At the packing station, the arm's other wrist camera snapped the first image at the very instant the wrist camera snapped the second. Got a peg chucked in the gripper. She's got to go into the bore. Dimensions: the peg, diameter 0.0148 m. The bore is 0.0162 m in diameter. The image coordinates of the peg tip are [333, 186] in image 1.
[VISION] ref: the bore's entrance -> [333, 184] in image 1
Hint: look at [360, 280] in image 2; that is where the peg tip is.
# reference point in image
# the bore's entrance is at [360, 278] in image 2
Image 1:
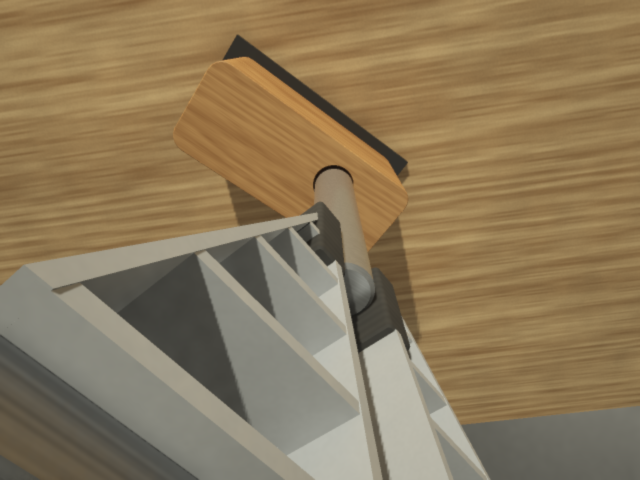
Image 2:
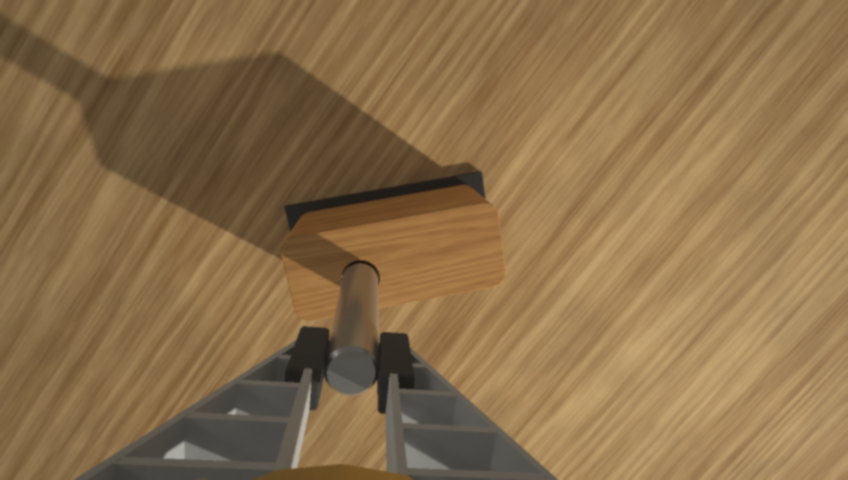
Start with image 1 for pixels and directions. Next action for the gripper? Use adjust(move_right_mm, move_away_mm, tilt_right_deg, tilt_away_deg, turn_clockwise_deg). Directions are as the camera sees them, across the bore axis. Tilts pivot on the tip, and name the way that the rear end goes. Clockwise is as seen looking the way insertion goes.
adjust(-0.1, -0.1, 0, 0, 0)
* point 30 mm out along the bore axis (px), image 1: [336, 212]
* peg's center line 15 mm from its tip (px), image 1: [334, 199]
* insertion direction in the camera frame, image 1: [-0.01, -0.42, 0.91]
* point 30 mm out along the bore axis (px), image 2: [358, 305]
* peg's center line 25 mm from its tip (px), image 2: [358, 301]
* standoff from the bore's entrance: 2 mm
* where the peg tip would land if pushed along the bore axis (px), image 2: [360, 278]
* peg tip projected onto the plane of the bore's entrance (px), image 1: [333, 185]
